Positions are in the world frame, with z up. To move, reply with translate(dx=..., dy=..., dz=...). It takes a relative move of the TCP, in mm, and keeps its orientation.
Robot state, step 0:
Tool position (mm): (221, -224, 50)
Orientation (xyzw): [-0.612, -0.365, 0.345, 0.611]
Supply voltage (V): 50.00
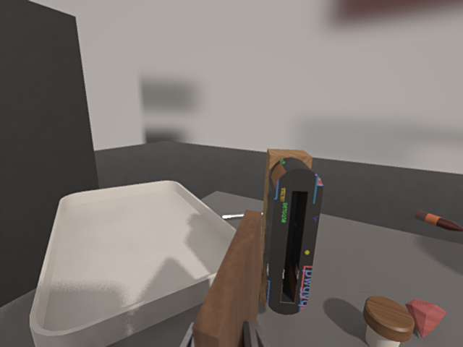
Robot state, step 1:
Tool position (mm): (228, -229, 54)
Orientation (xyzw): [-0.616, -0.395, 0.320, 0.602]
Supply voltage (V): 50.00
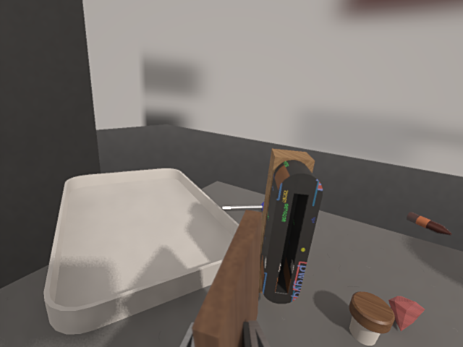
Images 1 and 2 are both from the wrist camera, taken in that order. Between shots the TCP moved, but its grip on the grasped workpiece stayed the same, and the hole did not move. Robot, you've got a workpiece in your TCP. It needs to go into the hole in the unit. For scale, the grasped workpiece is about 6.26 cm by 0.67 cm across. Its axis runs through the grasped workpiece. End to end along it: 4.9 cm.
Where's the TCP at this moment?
(228, -229, 54)
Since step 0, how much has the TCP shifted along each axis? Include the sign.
(7, -5, 4)
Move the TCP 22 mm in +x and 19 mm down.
translate(dx=22, dy=0, dz=-19)
